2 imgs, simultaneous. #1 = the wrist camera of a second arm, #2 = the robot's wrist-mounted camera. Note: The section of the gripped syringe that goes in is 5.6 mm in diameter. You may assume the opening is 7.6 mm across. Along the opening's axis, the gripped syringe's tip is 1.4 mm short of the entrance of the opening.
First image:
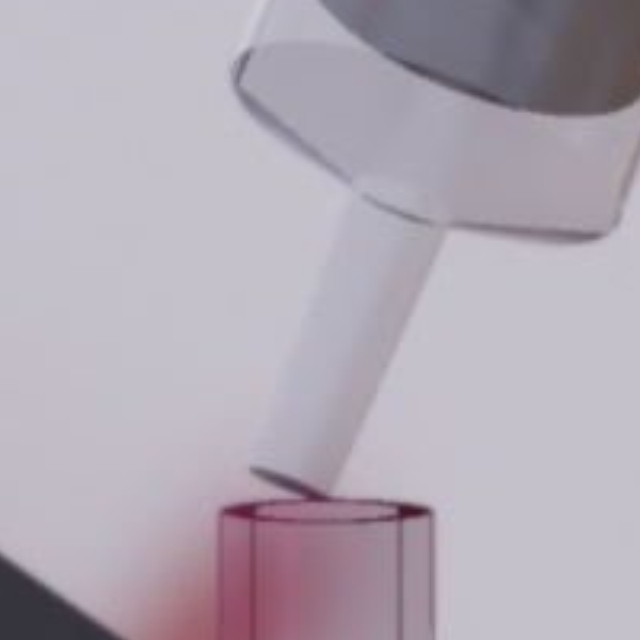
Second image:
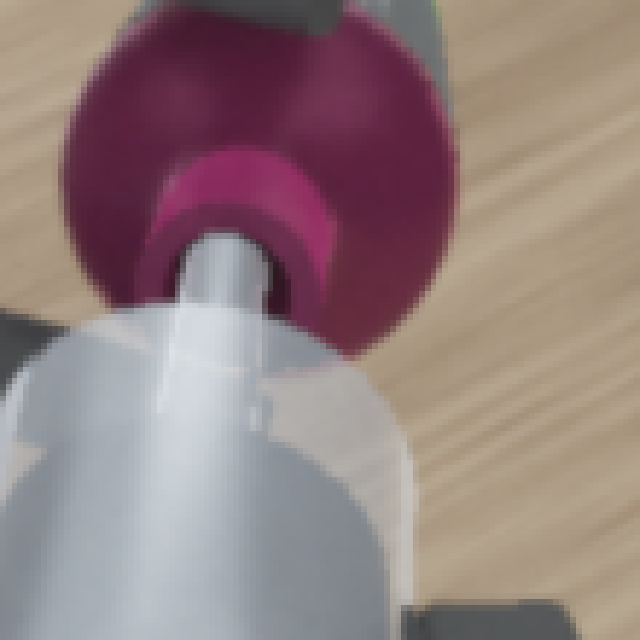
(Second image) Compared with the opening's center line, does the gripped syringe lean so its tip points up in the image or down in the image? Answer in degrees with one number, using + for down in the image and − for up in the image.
-22
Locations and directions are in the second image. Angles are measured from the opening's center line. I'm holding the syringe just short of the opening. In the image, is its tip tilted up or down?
Up
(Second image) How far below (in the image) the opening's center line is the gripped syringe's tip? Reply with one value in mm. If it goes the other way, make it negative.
-2
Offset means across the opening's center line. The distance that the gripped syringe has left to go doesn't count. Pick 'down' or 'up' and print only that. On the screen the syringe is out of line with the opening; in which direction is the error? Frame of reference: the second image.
up
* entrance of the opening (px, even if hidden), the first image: [326, 511]
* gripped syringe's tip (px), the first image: [288, 484]
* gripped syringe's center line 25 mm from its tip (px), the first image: [460, 57]
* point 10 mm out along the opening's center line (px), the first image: [326, 319]
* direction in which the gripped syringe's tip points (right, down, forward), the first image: [-0.37, 0.91, -0.20]
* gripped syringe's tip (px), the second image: [225, 266]
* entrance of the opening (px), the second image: [227, 293]
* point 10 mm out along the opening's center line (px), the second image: [215, 336]
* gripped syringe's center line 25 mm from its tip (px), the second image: [190, 551]
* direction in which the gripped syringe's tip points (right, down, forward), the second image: [0.17, -0.44, 0.88]
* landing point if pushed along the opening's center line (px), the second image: [227, 261]
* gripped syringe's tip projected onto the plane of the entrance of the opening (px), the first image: [288, 510]
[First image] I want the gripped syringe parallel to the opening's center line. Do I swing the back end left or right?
left
